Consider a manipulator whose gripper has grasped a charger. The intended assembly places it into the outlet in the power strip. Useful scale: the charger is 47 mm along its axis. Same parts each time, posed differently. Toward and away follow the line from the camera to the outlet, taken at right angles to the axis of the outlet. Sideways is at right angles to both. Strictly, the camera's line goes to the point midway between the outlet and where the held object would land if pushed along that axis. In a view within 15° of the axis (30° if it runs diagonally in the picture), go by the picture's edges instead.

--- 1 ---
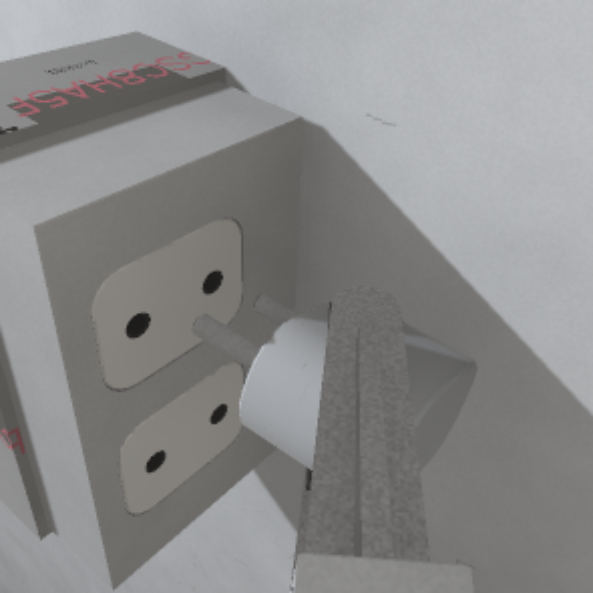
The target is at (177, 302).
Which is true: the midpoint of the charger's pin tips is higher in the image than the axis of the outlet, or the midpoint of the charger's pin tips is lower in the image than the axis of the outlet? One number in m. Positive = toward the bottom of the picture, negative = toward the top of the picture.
-0.004

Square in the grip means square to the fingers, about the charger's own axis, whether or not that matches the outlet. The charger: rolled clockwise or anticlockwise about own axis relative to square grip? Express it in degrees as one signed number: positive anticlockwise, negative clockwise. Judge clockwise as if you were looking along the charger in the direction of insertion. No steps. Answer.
-19.9

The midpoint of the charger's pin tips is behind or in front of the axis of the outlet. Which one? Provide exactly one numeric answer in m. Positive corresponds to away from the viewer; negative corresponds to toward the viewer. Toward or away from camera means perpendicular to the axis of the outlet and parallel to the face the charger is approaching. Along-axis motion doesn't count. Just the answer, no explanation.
0.001
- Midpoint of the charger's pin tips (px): (230, 311)
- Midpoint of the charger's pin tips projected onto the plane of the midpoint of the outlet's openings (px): (192, 287)

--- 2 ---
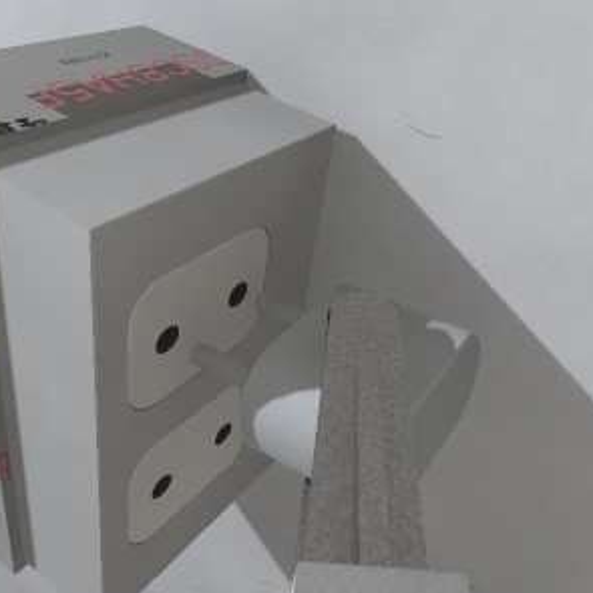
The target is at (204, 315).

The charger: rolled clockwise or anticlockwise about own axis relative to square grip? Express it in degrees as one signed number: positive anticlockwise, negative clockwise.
1.0

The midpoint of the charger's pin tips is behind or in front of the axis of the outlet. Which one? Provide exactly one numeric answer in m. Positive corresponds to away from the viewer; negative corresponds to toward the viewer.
0.009
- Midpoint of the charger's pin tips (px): (230, 326)
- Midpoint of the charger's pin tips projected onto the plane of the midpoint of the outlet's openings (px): (226, 323)

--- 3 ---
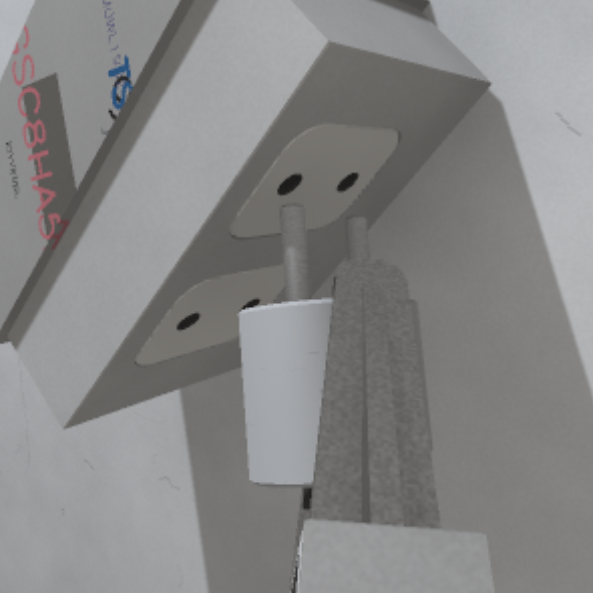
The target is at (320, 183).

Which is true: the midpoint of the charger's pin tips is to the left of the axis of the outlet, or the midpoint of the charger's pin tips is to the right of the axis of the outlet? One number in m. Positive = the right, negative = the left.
-0.003

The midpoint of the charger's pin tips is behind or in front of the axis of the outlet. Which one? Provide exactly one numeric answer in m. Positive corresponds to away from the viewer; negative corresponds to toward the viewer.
-0.004
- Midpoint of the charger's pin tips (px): (325, 211)
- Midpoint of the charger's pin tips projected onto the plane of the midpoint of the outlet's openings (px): (303, 185)

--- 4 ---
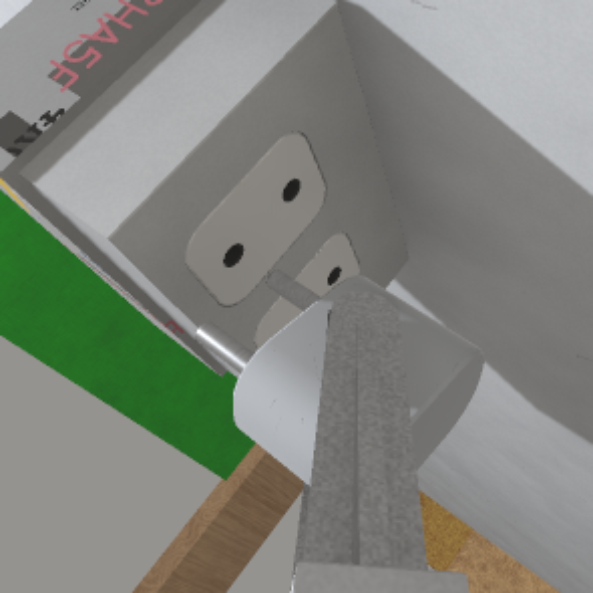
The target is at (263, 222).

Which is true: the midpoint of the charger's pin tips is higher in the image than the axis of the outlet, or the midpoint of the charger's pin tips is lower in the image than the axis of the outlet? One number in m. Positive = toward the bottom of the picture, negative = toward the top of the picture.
0.016

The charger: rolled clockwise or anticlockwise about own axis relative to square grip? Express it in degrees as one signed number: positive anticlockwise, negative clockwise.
8.0

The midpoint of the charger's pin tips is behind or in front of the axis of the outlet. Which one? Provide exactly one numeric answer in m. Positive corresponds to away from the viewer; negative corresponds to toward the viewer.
-0.003
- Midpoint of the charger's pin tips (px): (238, 302)
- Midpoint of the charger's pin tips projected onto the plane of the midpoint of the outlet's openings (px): (210, 282)

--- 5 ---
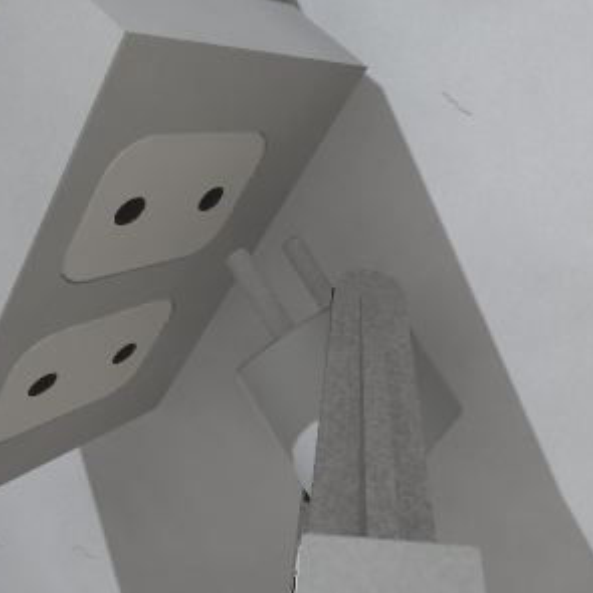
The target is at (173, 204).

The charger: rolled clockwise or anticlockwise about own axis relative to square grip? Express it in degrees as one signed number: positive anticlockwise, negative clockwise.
-25.7

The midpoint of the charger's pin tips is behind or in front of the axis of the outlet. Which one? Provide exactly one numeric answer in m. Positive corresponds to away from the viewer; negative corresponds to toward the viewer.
0.017
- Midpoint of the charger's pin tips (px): (263, 246)
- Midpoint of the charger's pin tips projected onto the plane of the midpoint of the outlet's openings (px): (229, 212)

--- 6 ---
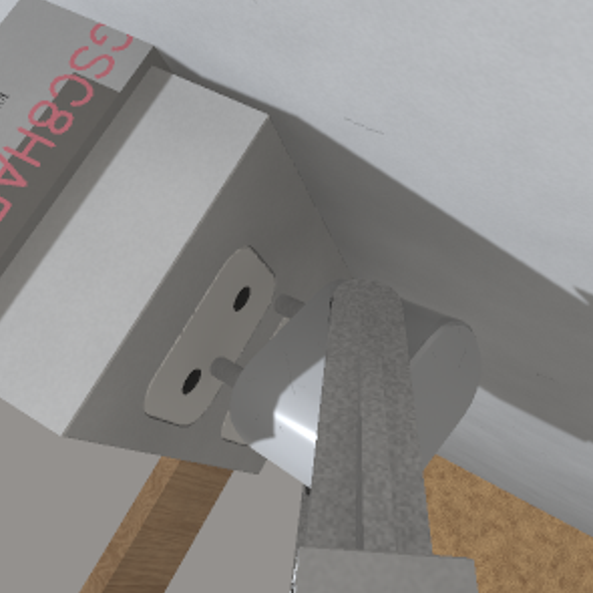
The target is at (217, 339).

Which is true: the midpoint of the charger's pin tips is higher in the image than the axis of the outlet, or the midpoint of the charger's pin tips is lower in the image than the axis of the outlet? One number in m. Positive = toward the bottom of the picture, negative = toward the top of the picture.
-0.004

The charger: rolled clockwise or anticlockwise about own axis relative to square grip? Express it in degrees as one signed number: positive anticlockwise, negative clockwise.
20.4

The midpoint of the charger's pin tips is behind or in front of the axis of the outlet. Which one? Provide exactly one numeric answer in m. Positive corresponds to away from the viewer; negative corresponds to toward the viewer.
0.007
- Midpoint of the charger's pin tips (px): (250, 333)
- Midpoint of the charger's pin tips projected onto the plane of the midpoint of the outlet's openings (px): (240, 328)

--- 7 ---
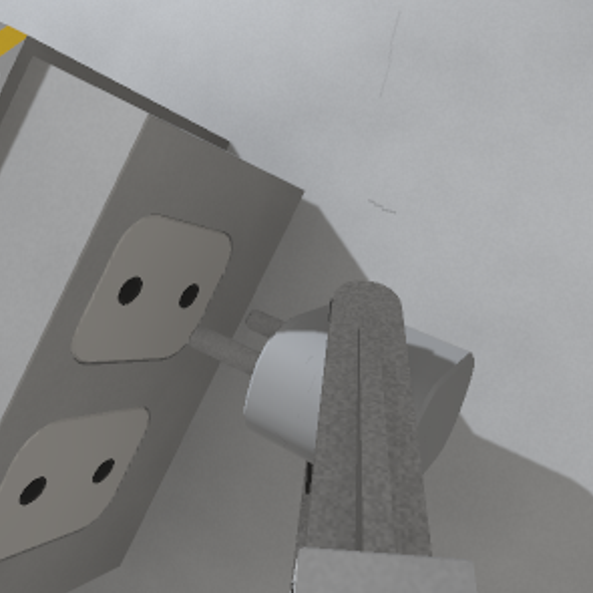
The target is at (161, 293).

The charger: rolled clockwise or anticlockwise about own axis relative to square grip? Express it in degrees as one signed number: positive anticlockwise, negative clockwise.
-25.3

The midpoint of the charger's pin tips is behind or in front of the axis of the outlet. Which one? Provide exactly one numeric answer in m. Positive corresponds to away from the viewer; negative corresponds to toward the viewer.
0.008
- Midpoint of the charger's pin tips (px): (224, 326)
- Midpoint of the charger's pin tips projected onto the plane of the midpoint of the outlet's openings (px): (183, 301)

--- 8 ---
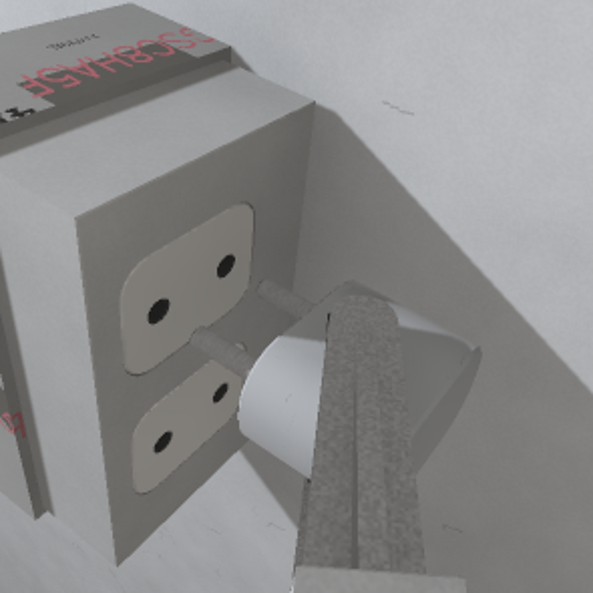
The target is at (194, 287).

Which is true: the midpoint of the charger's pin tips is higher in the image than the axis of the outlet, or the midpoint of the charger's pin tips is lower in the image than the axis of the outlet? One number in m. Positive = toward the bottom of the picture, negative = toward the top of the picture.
0.000

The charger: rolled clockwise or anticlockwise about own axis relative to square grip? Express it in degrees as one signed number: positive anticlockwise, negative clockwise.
0.0

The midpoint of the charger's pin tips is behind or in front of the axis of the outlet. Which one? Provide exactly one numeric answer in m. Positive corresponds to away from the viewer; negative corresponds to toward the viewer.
0.000
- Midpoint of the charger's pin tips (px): (230, 309)
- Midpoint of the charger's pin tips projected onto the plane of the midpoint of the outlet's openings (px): (194, 287)
